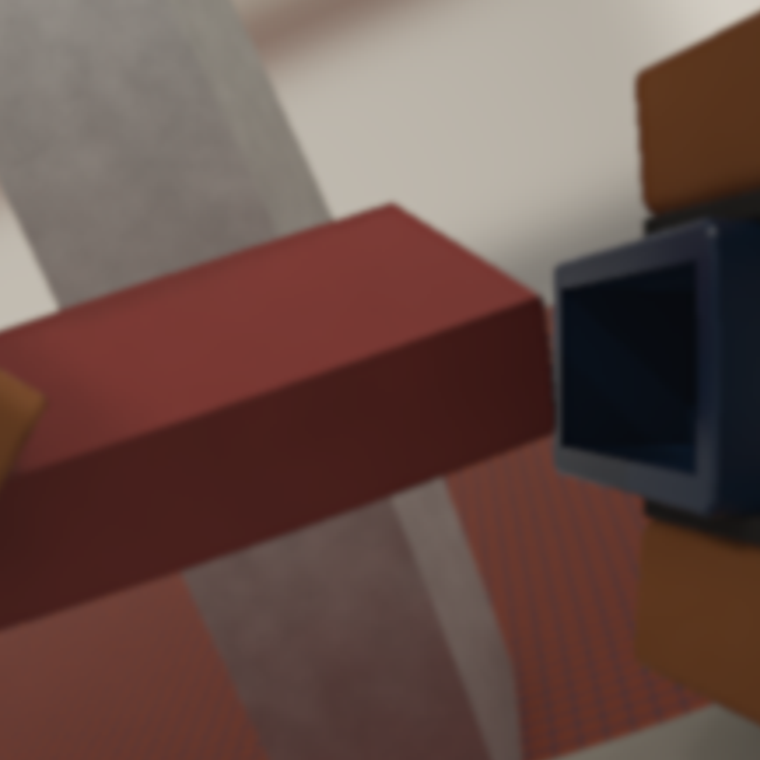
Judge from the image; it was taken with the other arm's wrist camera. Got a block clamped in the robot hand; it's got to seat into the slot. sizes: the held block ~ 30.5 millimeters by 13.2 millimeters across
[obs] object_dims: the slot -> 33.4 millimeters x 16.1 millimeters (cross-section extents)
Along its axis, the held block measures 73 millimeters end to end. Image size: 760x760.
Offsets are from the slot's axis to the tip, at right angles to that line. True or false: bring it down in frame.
True
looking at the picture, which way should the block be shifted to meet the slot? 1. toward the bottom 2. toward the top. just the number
1
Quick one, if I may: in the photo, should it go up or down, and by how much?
Down, 5.8 mm
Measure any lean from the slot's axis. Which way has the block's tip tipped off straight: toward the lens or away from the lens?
Away from the lens, by 8°.
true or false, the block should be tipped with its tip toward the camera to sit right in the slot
true
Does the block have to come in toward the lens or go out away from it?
in
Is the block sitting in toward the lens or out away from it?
out
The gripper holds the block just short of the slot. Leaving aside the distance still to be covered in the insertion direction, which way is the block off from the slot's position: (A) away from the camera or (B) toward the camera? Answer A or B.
A
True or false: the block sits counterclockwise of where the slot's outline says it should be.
False.
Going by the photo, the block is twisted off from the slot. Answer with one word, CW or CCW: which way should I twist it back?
CCW
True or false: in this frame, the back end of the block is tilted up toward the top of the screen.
False
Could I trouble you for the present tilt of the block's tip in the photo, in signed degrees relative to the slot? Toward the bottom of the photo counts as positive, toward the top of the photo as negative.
-18°
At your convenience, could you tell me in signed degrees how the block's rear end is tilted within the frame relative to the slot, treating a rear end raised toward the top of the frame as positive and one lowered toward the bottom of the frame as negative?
-18°
